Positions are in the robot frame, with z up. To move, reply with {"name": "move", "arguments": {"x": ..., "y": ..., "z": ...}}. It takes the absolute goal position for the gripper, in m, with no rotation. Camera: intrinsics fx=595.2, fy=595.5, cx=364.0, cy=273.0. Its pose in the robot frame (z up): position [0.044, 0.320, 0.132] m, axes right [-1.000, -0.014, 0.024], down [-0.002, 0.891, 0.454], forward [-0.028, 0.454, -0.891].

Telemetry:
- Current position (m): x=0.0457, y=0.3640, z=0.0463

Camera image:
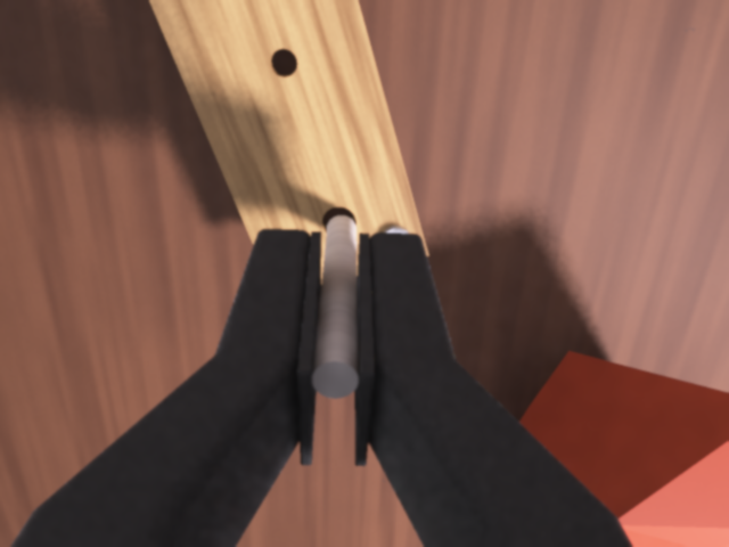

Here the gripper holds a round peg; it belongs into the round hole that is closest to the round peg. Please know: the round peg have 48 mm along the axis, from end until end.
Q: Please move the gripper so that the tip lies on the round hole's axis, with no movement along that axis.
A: {"name": "move", "arguments": {"x": 0.0462, "y": 0.3640, "z": 0.0463}}
